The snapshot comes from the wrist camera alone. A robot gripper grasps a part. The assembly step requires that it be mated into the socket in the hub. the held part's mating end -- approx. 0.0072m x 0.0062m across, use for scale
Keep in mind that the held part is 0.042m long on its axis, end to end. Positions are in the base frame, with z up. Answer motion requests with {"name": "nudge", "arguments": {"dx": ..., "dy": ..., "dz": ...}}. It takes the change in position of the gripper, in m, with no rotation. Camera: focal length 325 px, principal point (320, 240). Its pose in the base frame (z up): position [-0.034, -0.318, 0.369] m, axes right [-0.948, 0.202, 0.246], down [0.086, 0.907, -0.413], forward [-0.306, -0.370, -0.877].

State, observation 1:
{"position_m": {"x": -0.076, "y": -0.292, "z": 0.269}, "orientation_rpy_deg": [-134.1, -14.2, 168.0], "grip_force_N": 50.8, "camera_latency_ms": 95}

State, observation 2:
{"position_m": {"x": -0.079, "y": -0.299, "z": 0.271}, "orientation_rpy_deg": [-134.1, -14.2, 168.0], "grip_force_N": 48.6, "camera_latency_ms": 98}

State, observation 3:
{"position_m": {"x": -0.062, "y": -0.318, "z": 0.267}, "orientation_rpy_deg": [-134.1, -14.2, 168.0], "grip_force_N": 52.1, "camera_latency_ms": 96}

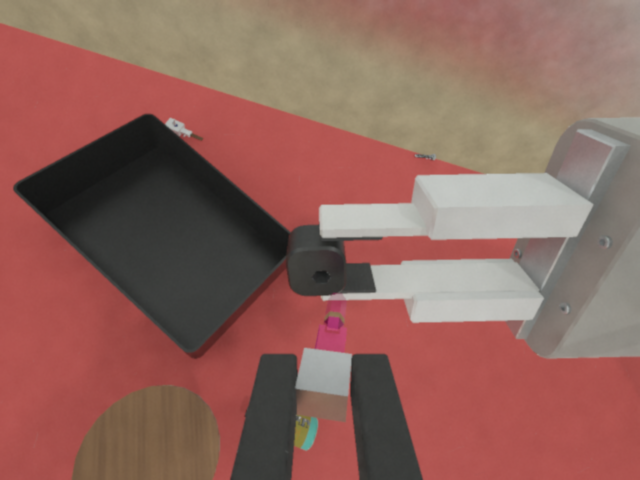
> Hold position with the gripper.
{"name": "nudge", "arguments": {"dx": 0.000, "dy": 0.000, "dz": 0.000}}
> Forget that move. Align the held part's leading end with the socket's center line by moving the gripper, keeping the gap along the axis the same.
{"name": "nudge", "arguments": {"dx": 0.006, "dy": -0.002, "dz": 0.000}}
